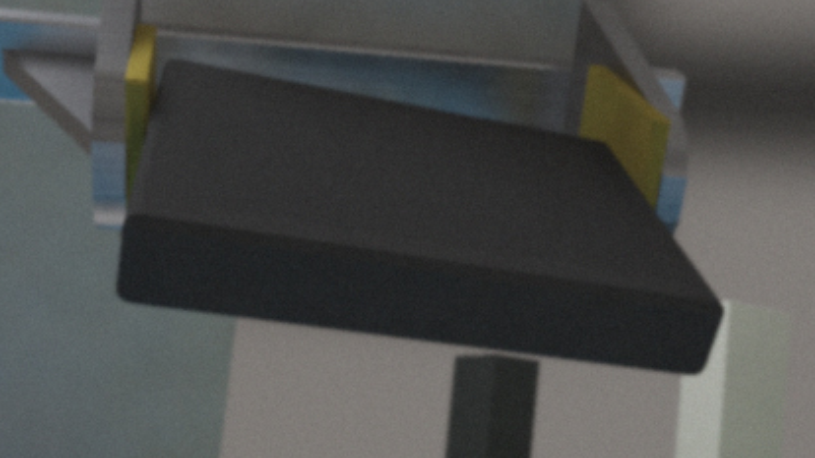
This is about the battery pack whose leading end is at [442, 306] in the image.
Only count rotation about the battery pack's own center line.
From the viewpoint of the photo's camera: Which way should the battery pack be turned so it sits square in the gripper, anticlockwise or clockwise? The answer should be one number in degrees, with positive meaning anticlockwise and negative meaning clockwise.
6

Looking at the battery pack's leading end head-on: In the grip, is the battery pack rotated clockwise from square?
yes

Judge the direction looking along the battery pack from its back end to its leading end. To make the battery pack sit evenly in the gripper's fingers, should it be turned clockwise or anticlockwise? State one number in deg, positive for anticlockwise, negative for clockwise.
-6
